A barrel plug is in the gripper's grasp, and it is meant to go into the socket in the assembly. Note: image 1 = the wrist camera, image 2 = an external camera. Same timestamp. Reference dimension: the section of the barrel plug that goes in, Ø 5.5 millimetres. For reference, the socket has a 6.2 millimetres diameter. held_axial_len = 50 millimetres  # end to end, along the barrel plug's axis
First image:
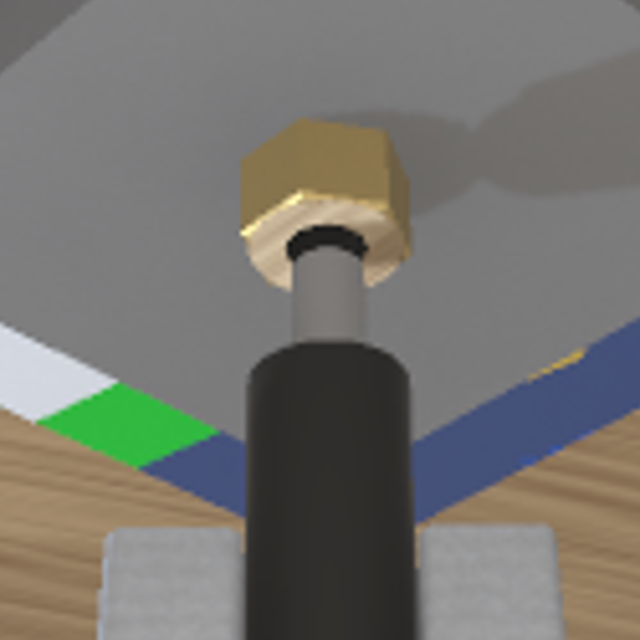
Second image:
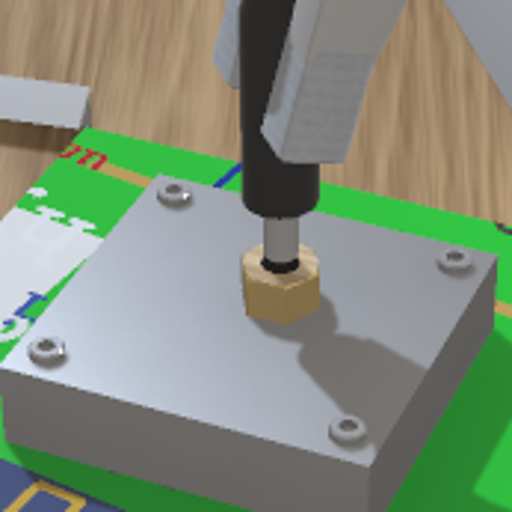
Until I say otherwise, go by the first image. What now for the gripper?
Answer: It's lined up and straight, so push it straight in.
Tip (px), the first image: [327, 261]
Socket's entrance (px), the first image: [326, 248]
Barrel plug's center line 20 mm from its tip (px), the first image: [329, 493]
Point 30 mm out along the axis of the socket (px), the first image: [329, 602]
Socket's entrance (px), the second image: [280, 262]
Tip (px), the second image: [281, 256]
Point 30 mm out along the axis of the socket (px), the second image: [280, 96]
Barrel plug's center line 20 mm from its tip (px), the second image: [280, 147]
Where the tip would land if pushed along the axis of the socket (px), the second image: [281, 263]
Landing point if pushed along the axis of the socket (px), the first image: [327, 248]
